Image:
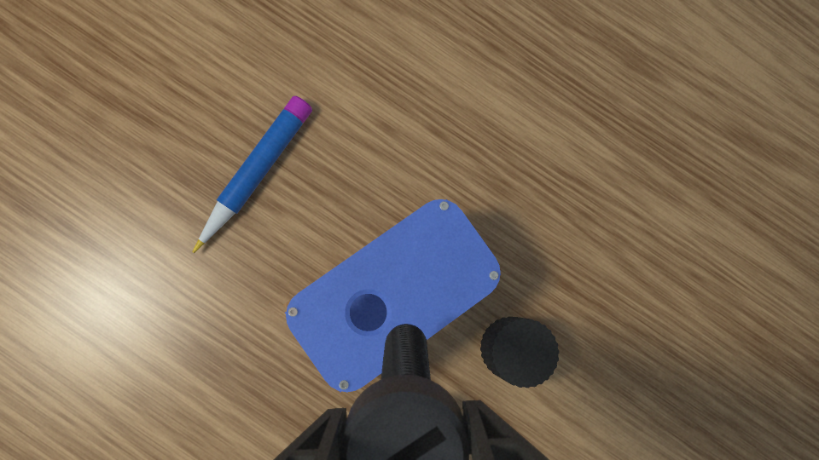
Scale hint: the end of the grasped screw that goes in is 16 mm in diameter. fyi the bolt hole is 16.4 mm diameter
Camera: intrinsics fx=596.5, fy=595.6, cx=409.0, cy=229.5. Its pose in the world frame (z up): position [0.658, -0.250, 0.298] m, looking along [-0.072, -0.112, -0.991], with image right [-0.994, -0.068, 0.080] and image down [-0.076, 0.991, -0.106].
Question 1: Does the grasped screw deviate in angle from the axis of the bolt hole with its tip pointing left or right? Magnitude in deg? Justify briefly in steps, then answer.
Tip at (406, 343)
50 mm back along its center line: (405, 396)
If it were straight, that would be at (418, 357)
The difference has a component of 12.8 px left
At about 3.4 px/mm, that's 12.8 / 3.4 = 3.8 mm
Its rear end leans asin(3.8 / 50) = 4° that way, so its tip points right
Final answer: Right, 4°

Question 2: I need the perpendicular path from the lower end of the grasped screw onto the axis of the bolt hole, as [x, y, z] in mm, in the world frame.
[14.5, -9.4, 0.0]

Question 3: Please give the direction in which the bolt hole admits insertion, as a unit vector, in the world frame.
[0.00, 0.00, -1.00]

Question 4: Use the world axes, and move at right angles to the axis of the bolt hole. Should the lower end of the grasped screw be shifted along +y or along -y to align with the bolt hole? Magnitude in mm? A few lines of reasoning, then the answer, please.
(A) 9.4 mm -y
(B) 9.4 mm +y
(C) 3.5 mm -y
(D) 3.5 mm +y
Move right ≈ -13.8 mm, along [-1.00, -0.07, 0.00]
Move toward the bottom of the picture ≈ -10.4 mm, along [-0.07, 1.00, 0.00]
y: -13.8 × -0.07 + -10.4 × 1.0 = -9.4 mm
Final answer: A

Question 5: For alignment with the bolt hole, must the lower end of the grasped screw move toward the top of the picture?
Yes

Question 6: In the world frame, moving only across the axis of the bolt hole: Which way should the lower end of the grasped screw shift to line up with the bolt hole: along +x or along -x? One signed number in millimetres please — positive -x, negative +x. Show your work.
Move right ≈ -13.8 mm, along [-1.00, -0.07, 0.00]
Move toward the bottom of the picture ≈ -10.4 mm, along [-0.07, 1.00, 0.00]
x: -13.8 × -1.0 + -10.4 × -0.07 = 14.5 mm
Final answer: -14.5

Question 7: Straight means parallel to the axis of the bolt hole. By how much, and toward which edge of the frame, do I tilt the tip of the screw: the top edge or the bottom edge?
13° toward the bottom edge
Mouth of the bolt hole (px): (368, 312)
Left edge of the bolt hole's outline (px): (349, 312)
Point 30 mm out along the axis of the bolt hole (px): (369, 315)
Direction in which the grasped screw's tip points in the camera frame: [0.00, -0.12, 0.99]

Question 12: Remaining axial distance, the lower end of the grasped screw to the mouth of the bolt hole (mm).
Unclear when looking along the axis: roughly 14 to 41 mm. A look from the side would settle it.
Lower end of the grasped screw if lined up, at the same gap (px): (369, 315)
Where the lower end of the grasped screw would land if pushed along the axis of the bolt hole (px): (400, 336)
